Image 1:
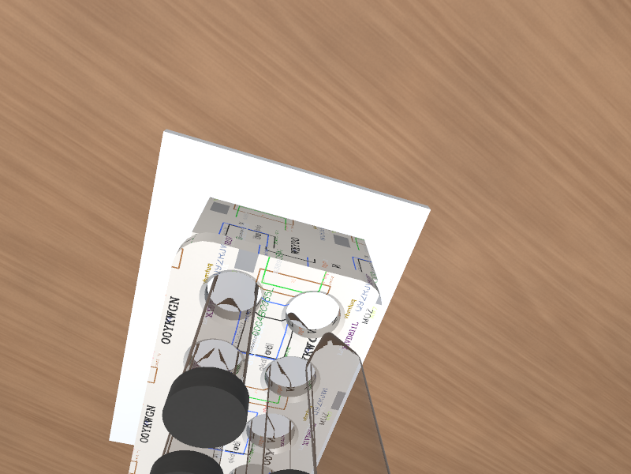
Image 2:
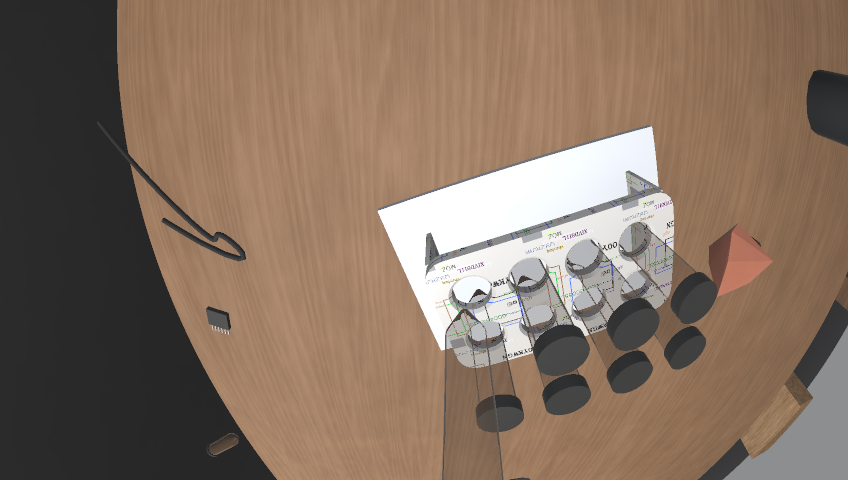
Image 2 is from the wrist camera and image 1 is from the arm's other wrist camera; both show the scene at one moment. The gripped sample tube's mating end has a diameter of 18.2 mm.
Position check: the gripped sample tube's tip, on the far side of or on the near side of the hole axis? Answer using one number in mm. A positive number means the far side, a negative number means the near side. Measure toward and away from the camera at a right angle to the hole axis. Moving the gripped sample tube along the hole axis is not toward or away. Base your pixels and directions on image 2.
-3
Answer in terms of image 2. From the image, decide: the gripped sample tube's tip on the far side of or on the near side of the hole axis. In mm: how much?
3 mm to the near side
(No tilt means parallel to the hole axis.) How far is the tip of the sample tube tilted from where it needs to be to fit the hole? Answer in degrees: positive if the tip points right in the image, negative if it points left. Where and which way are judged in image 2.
+2°
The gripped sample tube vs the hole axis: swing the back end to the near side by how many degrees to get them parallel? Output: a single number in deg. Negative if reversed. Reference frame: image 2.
-1
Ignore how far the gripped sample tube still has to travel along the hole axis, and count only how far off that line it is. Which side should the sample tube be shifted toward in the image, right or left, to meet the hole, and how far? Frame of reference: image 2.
Right, 5 mm
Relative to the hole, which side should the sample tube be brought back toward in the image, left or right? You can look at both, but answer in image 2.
Right
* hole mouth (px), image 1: (313, 318)
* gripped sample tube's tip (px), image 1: (328, 337)
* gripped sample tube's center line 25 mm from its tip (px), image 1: (337, 387)
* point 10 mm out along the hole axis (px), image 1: (314, 334)
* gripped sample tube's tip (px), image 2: (464, 312)
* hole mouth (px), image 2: (472, 295)
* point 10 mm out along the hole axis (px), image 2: (474, 306)
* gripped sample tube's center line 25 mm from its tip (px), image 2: (466, 348)
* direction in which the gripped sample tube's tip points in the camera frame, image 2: [0.06, -0.42, 0.90]
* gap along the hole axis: 17 mm
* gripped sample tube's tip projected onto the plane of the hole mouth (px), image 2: (462, 292)
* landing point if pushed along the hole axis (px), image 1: (325, 310)
